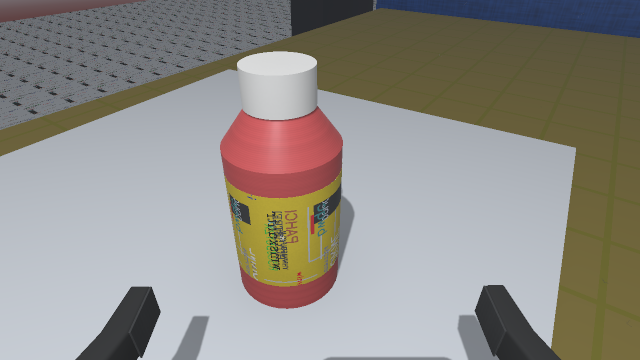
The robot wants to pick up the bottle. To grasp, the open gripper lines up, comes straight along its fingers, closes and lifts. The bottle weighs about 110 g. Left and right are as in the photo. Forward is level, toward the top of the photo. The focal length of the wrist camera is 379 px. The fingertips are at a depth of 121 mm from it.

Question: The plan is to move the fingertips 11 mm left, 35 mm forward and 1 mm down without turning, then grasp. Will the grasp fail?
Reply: Yes

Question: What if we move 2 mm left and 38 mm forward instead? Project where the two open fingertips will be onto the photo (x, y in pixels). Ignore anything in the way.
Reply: (185, 221) and (440, 221)

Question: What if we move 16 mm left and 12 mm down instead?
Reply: (118, 322) and (424, 321)
